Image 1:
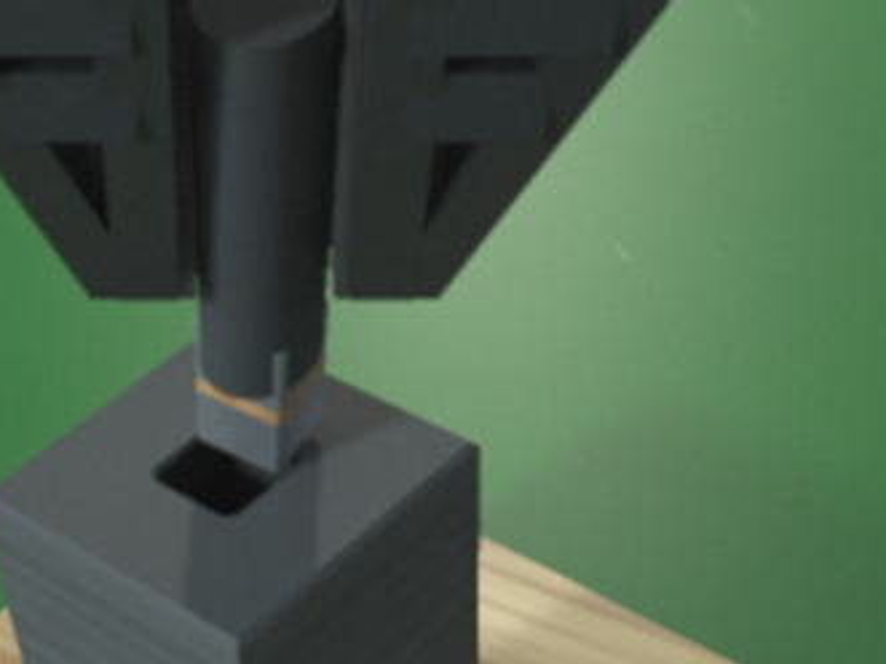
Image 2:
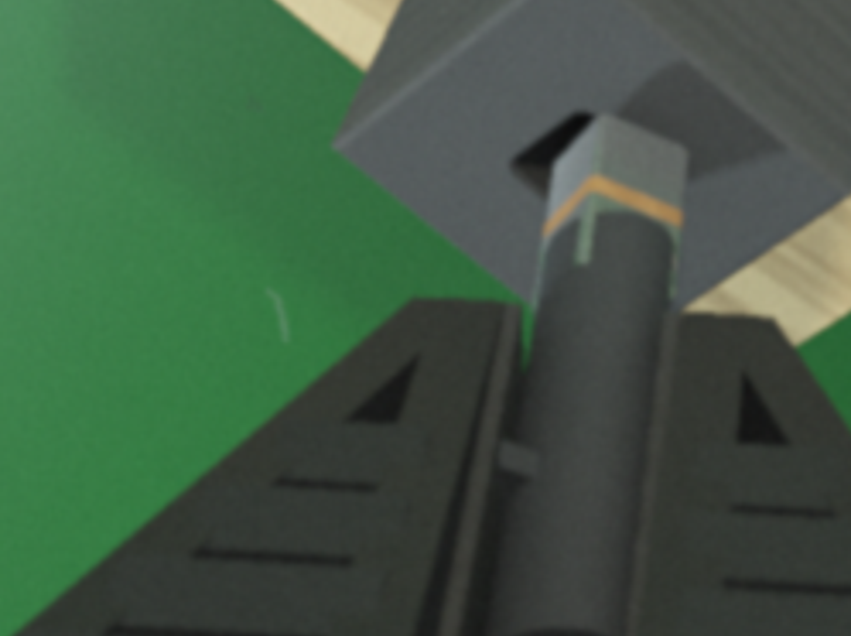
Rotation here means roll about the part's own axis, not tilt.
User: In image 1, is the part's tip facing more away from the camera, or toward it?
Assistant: Away

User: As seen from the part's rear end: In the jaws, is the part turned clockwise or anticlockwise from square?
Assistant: Clockwise

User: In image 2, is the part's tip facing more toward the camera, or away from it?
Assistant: Away

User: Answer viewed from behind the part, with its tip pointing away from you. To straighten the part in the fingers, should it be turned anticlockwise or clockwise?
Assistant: Anticlockwise

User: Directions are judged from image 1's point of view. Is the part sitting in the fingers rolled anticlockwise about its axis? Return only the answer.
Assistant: No
